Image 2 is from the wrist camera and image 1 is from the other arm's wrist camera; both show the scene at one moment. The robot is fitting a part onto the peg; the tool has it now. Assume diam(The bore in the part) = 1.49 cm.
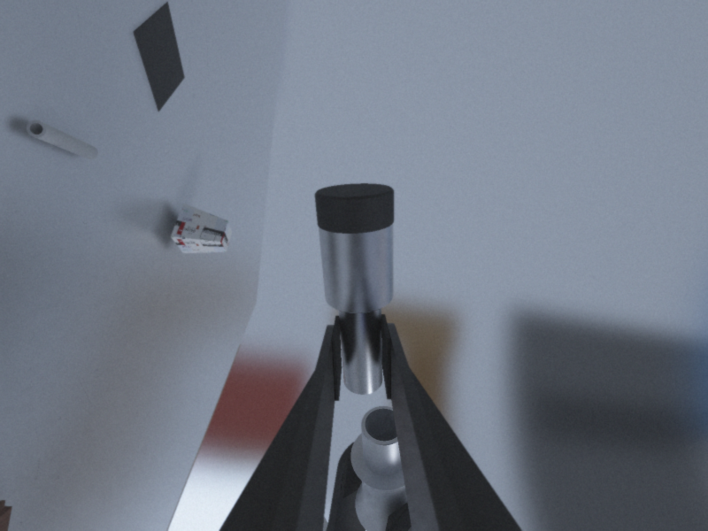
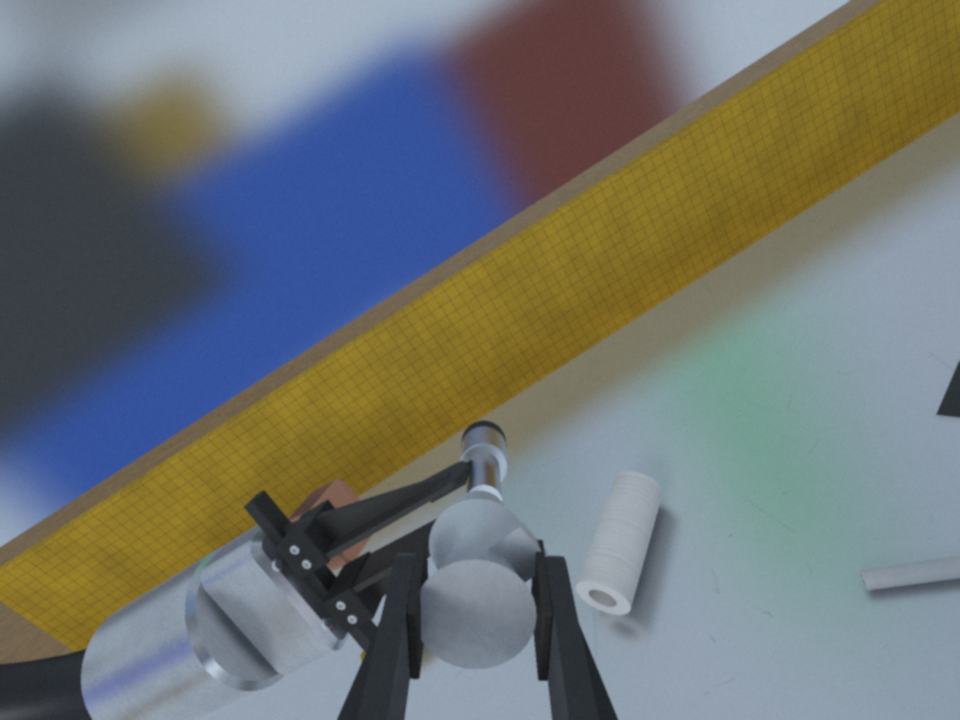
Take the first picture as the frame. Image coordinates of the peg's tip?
[363, 379]

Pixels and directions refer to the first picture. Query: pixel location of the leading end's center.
[383, 423]

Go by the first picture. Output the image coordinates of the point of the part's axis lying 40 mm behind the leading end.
[385, 489]

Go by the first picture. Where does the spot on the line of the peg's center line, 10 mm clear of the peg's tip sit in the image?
[364, 400]

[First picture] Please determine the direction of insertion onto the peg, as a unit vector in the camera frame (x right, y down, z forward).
[-0.05, -0.92, -0.38]

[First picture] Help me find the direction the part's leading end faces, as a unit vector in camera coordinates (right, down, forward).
[-0.06, -0.92, -0.38]

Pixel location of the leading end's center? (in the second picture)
[479, 516]

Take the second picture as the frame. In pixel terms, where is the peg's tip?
[483, 502]

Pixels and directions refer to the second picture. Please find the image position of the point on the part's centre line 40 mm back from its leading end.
[476, 591]

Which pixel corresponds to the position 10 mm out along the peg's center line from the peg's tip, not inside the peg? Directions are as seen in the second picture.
[483, 515]

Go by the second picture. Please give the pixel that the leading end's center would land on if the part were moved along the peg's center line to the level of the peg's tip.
[479, 482]

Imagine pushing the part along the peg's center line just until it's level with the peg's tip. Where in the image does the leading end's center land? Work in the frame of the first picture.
[382, 372]

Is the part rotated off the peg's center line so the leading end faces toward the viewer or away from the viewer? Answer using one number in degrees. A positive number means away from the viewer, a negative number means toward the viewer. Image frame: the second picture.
0

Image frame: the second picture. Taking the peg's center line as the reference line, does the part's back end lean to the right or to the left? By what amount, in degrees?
Left, 1 degree

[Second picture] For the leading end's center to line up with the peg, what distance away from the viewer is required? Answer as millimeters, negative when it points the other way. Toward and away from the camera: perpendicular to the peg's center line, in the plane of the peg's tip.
7.8

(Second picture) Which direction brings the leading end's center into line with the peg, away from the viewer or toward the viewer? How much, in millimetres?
Away, 7.8 mm

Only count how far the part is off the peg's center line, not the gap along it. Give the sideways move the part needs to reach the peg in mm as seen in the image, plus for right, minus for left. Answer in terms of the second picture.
+1.5 mm

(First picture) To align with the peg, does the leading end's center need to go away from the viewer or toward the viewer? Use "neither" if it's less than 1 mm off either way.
Toward
